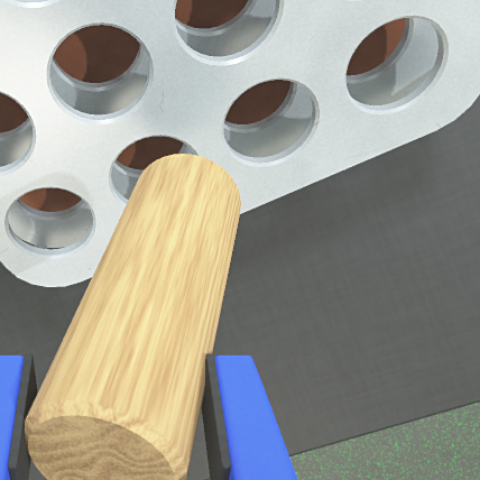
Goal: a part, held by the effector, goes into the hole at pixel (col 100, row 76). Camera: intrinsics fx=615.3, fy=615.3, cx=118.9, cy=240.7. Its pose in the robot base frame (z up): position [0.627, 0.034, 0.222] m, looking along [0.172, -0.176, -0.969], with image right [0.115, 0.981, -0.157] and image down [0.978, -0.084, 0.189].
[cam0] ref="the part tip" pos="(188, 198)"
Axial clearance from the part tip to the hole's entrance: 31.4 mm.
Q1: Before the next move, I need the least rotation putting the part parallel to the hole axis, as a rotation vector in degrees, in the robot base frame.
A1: [-17, 6, 9]

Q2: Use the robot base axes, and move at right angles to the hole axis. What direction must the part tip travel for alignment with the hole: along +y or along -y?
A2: -y

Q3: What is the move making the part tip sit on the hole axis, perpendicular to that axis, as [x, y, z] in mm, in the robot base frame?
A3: [-19.7, -16.7, 14.5]

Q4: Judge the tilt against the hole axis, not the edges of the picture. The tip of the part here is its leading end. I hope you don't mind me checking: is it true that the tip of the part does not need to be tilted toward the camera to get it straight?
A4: No

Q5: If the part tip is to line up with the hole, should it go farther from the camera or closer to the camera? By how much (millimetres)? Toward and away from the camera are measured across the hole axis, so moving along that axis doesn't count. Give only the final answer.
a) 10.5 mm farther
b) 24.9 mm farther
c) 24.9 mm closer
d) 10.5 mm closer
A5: c

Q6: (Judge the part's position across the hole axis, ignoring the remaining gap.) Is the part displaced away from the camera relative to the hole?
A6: Yes

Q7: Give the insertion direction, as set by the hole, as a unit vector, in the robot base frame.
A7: [-0.49, -0.16, -0.85]

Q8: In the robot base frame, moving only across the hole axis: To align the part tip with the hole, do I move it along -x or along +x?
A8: -x

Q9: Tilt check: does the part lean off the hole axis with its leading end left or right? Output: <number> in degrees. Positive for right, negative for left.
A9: 19

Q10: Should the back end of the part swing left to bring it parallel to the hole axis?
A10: No

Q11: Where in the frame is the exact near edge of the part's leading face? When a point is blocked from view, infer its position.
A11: (181, 156)

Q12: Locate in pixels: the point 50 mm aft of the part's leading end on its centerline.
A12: (144, 328)

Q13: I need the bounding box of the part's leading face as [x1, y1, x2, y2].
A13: [142, 156, 235, 236]

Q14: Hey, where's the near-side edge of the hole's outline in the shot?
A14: (87, 27)

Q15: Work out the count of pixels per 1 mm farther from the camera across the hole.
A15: 3.4

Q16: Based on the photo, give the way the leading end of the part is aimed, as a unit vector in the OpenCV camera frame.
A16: [0.26, -0.58, 0.77]

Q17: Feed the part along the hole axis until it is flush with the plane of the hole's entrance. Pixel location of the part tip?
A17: (170, 138)
